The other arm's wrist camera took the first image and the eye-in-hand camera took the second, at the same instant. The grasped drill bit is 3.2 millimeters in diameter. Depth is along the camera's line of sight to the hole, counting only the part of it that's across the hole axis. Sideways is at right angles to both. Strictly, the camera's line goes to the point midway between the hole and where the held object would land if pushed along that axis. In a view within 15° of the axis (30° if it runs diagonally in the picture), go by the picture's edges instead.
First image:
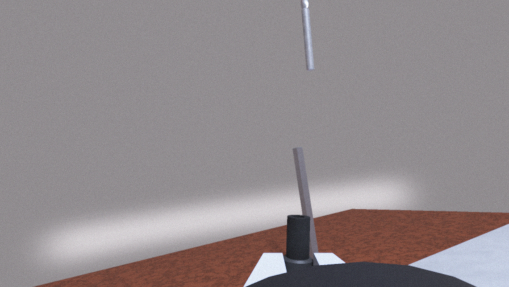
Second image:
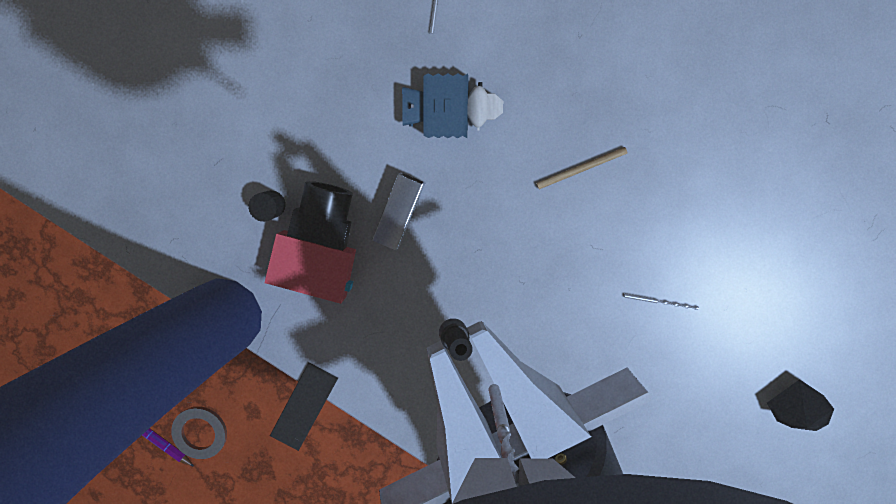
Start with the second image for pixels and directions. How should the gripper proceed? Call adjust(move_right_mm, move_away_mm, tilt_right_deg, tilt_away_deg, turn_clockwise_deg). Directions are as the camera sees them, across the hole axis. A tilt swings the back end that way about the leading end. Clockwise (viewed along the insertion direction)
adjust(-3.9, 6.3, 6, 2, 0)
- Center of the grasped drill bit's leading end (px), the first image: (310, 70)
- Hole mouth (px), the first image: (298, 216)
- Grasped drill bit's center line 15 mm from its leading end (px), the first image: (307, 33)
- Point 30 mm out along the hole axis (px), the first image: (300, 137)
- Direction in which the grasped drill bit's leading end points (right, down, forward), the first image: [0.07, 0.99, -0.07]
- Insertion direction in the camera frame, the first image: [-0.03, 1.00, -0.04]
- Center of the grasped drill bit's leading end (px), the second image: (494, 388)
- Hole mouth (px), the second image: (461, 349)
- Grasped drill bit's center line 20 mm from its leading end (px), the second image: (501, 420)
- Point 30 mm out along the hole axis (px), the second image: (474, 378)
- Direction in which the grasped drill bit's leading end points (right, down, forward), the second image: [-0.01, -0.18, 0.98]
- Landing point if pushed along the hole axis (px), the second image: (463, 330)
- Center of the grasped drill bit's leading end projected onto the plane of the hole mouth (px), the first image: (306, 214)

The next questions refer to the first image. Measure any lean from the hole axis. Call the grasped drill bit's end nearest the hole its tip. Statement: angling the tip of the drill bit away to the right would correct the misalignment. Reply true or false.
false
